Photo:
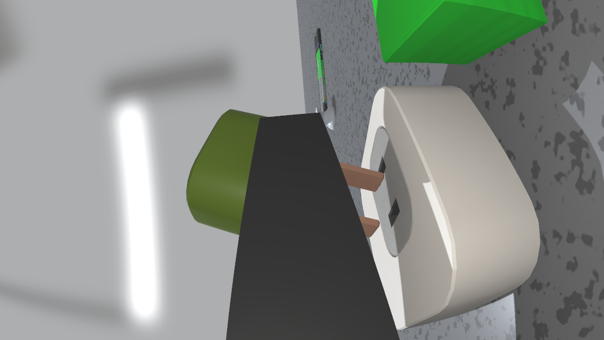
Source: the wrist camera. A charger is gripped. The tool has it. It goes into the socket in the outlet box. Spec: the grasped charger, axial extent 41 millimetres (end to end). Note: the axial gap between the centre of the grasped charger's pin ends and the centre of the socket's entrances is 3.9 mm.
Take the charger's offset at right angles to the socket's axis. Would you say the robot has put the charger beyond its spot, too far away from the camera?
No

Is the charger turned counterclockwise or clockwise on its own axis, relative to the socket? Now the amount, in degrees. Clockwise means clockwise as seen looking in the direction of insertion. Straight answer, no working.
2 degrees clockwise

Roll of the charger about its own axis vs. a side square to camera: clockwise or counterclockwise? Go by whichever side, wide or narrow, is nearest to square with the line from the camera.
Counterclockwise

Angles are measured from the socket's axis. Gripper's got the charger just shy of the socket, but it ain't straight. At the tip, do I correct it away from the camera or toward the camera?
Away

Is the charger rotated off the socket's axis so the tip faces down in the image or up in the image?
Down

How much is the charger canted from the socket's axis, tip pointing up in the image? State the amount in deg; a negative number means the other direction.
-20

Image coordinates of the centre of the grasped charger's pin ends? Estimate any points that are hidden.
[378, 205]

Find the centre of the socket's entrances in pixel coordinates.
[387, 191]

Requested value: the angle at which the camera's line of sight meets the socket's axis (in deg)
72

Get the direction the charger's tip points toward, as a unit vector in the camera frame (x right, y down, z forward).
[0.97, 0.24, -0.06]

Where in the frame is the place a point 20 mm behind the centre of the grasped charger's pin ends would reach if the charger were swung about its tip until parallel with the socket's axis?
[292, 214]

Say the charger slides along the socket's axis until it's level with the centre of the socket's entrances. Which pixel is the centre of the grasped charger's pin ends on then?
[394, 203]

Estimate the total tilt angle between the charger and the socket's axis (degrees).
20
